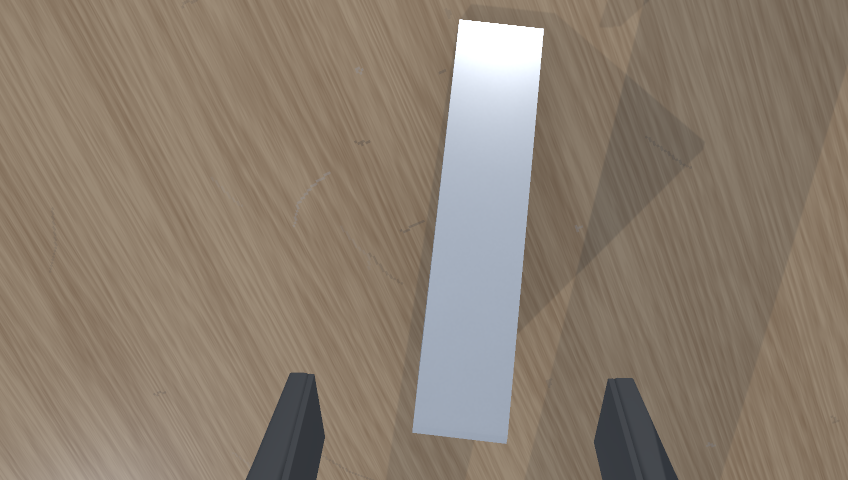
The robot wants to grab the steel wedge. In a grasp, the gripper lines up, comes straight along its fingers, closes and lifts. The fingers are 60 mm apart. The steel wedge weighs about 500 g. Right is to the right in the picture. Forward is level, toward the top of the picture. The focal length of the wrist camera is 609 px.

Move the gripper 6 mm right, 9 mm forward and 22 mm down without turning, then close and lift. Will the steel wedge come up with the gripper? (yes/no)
no

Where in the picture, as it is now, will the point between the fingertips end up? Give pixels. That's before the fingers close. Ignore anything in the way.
(483, 331)

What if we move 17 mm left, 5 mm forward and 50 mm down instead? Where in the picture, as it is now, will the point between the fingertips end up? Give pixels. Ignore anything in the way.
(397, 303)
